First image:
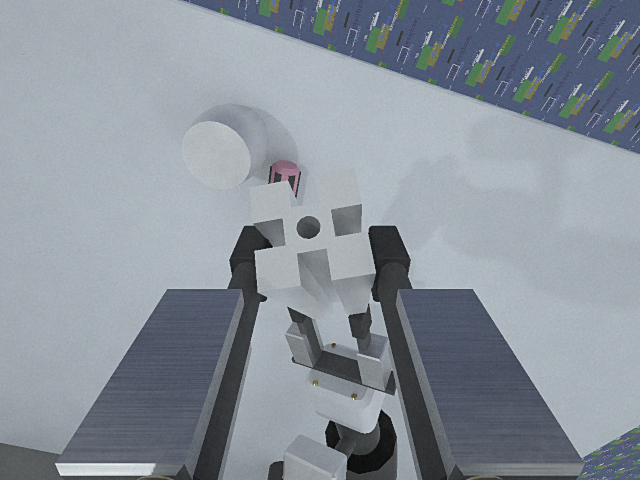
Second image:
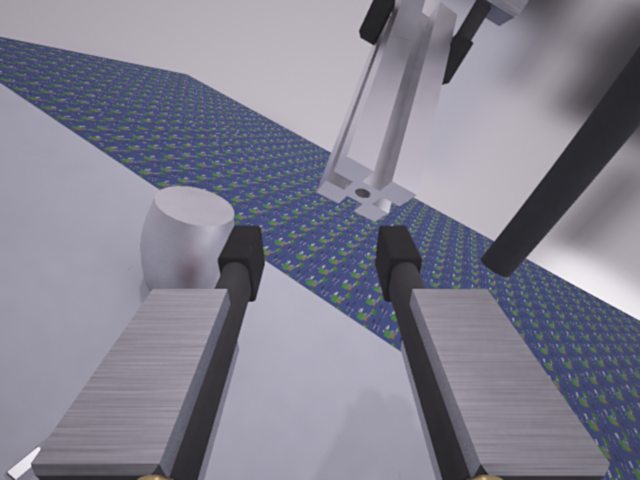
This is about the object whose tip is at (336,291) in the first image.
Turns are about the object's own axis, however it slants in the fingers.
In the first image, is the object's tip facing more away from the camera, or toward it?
away

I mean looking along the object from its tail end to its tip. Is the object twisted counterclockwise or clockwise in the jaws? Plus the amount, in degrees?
8.1° counterclockwise

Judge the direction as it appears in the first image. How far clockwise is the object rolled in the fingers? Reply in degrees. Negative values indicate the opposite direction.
-8.1

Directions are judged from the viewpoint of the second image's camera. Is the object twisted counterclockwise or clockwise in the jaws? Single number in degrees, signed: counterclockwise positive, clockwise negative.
-8.1

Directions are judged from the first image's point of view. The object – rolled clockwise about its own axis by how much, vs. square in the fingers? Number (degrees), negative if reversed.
-8.1
